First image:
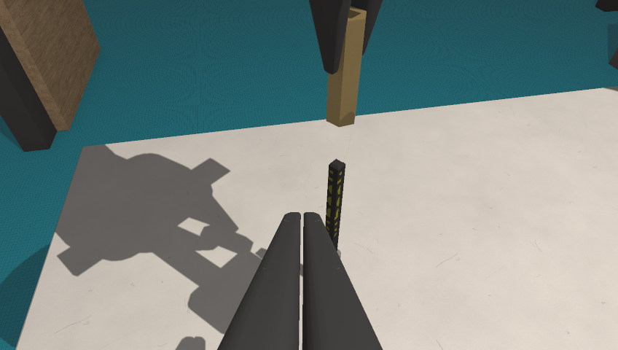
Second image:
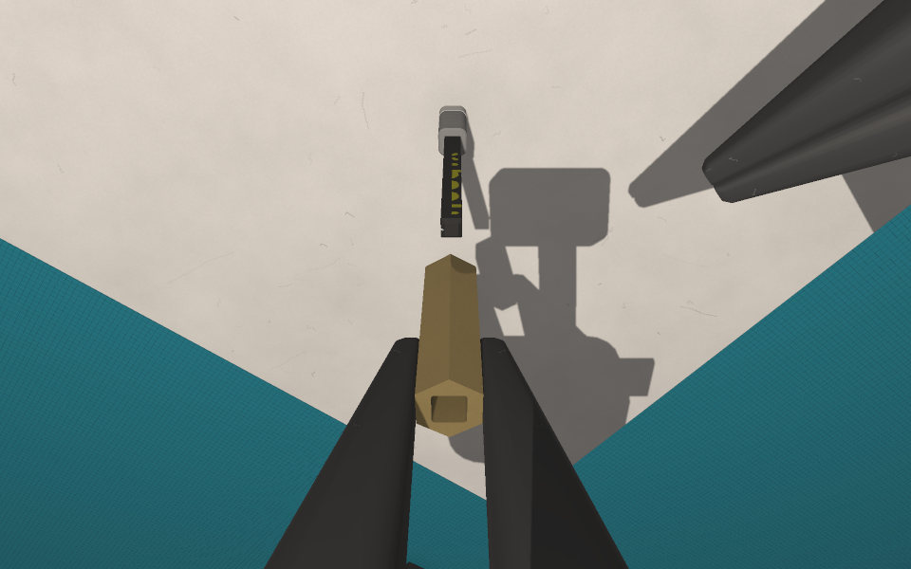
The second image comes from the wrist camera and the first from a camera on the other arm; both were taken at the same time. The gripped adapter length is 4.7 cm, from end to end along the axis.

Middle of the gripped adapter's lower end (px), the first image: (340,118)
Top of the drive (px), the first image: (337,162)
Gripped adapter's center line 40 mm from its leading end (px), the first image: (347,32)
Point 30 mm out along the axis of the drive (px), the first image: (341,113)
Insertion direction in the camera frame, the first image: [0.00, 0.72, 0.69]
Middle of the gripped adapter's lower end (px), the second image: (450,278)
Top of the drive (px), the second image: (451,229)
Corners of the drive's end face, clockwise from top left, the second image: (442,221), (460,221), (460,237), (442,237)
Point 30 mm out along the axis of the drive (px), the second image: (450,284)
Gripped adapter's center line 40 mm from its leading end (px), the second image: (449,383)
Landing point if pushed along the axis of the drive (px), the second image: (451,229)
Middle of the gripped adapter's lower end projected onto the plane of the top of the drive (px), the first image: (337,162)
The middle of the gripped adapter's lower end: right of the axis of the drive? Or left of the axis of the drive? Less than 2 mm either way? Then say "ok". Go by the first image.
ok
